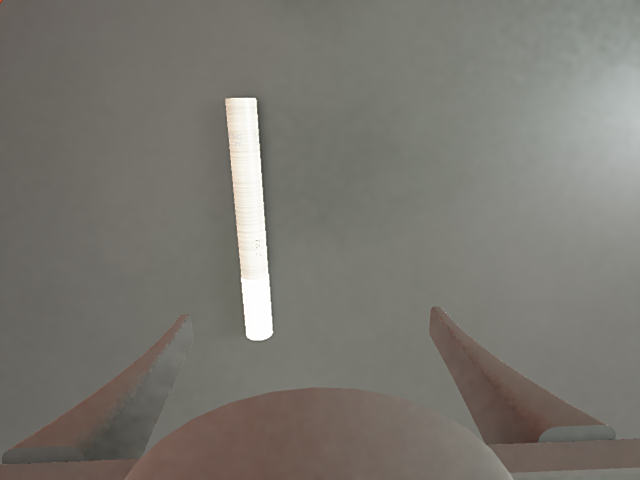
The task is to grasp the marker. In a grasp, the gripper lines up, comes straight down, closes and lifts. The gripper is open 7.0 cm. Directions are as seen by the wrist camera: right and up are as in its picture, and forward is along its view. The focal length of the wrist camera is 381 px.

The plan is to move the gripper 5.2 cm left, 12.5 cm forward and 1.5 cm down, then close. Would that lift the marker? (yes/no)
yes
